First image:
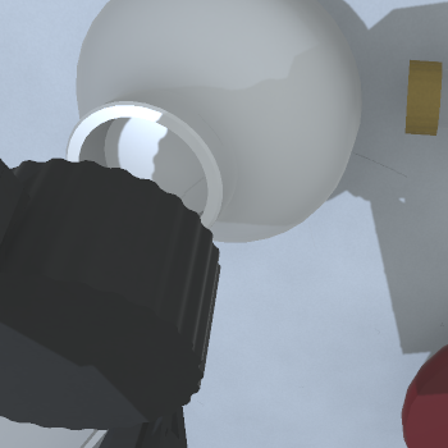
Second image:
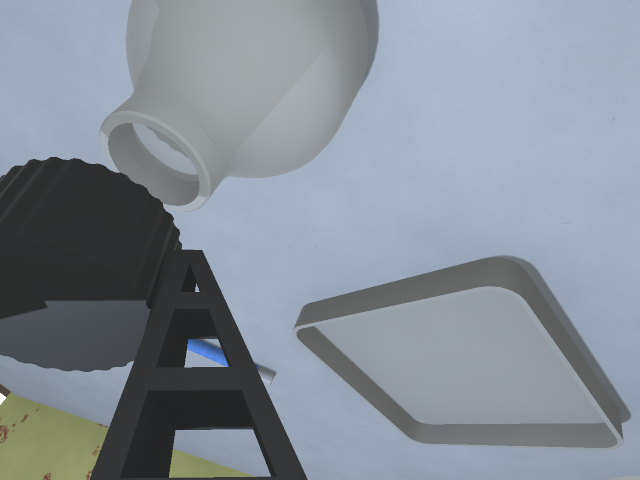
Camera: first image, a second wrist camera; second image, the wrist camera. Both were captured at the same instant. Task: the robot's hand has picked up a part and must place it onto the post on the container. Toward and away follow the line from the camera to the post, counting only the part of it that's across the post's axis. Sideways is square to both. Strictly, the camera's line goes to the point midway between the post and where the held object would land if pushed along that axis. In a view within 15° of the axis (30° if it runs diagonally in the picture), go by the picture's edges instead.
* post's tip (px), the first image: [143, 180]
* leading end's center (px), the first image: [100, 253]
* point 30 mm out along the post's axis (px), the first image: [56, 254]
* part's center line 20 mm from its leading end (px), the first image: [60, 363]
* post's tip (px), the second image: [153, 167]
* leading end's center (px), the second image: [91, 233]
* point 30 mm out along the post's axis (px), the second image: [70, 258]
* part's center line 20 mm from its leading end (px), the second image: [48, 314]
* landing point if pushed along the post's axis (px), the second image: [160, 158]
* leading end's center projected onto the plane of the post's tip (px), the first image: [164, 192]

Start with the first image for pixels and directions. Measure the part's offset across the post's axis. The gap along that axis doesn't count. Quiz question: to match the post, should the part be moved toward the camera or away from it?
Away from it

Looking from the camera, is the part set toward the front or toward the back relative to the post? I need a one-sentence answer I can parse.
It is set toward the front.

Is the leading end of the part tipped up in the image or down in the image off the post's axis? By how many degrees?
up, 19°

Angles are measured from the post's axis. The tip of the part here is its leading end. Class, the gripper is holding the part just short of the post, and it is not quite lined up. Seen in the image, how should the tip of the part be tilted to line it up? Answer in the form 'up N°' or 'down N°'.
down 19°
